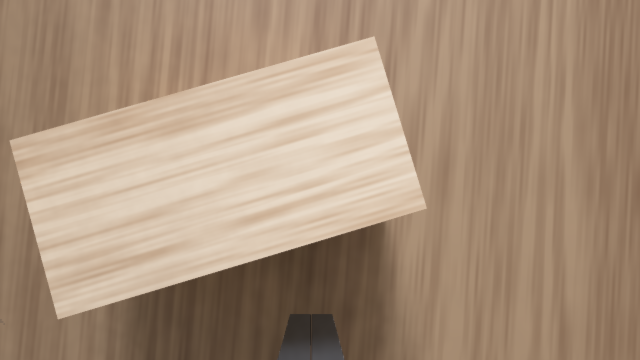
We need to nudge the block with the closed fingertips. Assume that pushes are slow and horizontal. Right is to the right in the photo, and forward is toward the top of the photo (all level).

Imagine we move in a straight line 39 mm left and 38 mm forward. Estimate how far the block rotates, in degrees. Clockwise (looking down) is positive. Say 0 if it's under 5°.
30
